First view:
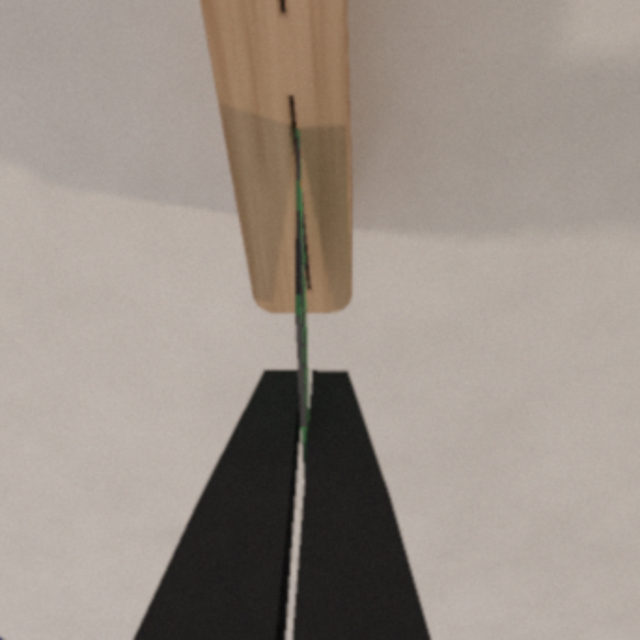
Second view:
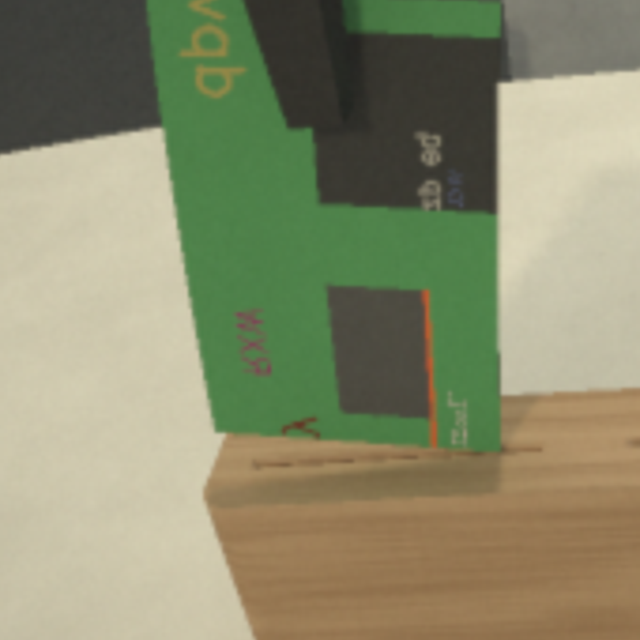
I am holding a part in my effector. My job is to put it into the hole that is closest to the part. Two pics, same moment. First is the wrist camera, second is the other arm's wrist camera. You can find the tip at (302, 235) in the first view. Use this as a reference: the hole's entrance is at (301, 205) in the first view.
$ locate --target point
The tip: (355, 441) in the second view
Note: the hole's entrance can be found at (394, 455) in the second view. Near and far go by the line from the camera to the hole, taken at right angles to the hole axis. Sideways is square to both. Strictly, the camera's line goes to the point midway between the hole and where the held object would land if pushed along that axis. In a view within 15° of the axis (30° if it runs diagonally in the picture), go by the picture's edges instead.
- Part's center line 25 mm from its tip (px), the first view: (302, 280)
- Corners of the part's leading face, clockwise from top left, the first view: (296, 134), (299, 134), (307, 318), (304, 318)
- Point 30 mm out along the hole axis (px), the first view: (293, 271)
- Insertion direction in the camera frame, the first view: [-0.01, -0.75, 0.66]
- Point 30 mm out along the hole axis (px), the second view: (363, 314)
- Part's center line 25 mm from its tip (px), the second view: (342, 330)
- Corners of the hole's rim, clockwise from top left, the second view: (260, 461), (535, 445), (534, 449), (259, 465)
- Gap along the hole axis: 3.6 mm
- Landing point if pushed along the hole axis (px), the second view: (359, 457)
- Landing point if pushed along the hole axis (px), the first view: (303, 228)
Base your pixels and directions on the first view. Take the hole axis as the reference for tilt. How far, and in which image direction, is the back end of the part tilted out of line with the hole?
3° to the right
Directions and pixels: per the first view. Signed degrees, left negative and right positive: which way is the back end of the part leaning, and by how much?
+3°
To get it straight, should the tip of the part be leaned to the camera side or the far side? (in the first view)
Lean it 8° to the camera side.
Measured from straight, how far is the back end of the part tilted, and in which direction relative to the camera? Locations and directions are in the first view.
8°, toward the camera
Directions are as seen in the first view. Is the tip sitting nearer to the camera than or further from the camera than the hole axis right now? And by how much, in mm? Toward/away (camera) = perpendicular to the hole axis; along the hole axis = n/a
6.6 mm further
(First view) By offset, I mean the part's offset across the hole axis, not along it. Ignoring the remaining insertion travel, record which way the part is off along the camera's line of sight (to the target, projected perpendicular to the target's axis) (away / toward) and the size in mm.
Away, 6.6 mm
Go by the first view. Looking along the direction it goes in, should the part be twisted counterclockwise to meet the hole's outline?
Yes.
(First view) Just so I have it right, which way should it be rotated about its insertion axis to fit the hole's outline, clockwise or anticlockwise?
Anticlockwise
